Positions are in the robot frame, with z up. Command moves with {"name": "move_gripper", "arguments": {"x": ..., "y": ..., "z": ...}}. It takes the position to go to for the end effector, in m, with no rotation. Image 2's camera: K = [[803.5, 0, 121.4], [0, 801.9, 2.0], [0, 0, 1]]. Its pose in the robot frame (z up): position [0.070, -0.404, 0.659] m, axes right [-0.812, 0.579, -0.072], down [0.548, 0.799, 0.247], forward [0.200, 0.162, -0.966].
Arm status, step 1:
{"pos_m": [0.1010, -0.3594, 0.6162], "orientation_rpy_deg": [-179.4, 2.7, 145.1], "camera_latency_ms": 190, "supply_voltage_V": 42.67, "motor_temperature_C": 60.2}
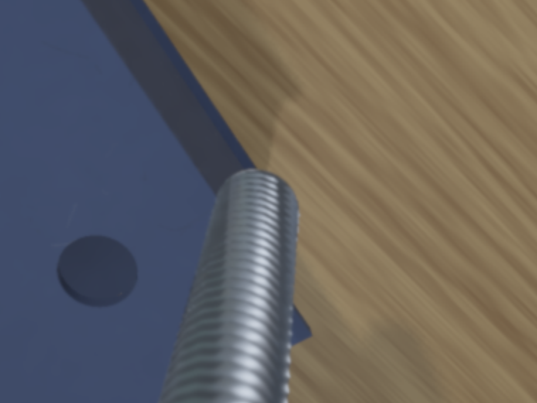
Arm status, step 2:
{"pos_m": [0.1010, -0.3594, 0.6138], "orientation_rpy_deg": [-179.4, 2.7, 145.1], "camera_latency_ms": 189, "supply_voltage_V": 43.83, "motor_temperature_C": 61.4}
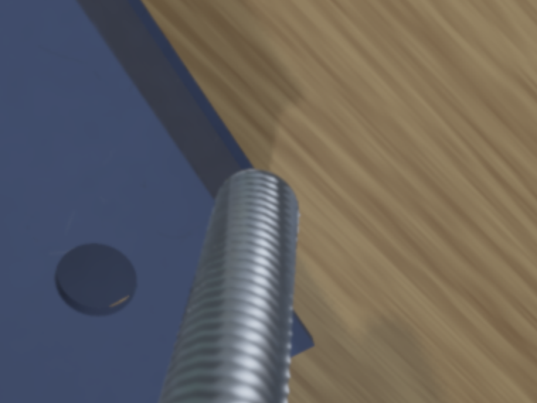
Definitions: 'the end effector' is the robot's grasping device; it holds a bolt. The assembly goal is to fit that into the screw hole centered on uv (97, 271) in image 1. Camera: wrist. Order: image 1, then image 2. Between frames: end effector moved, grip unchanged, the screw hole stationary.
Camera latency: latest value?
189 ms
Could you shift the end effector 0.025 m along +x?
{"name": "move_gripper", "arguments": {"x": 0.1260, "y": -0.3594, "z": 0.6138}}
